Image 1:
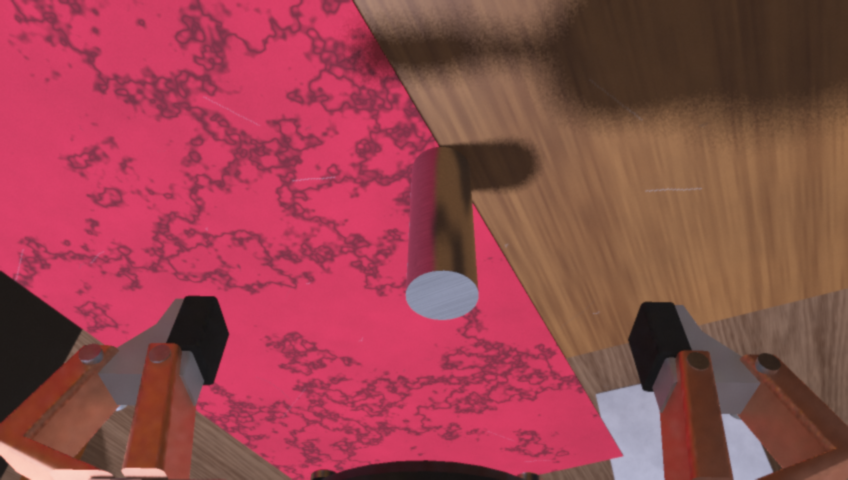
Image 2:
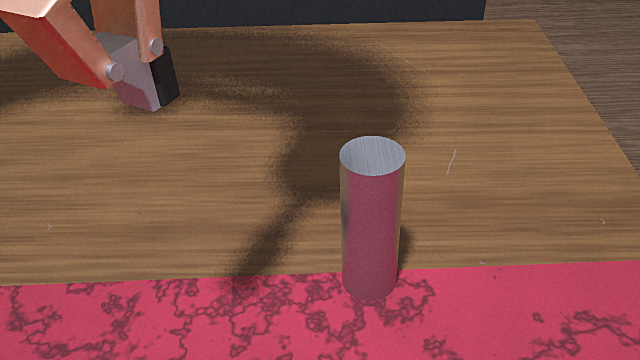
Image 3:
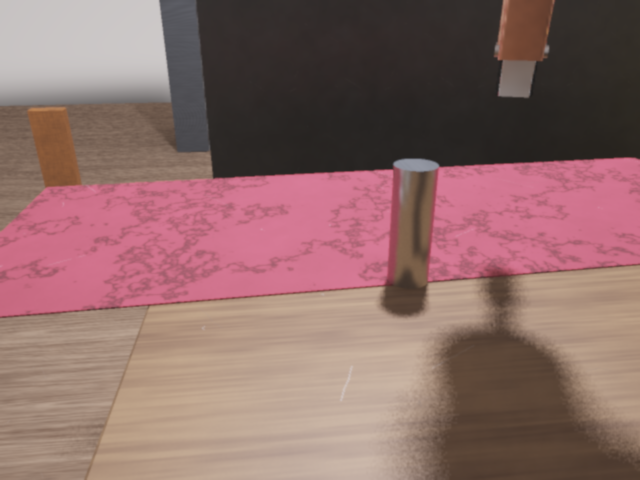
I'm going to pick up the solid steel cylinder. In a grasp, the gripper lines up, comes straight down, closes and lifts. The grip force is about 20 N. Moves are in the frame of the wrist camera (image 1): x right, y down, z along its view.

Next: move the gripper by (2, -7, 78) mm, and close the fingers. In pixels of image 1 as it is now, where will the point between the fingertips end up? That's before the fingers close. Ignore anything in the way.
(432, 271)

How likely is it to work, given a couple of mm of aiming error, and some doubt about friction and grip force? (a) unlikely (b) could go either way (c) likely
c
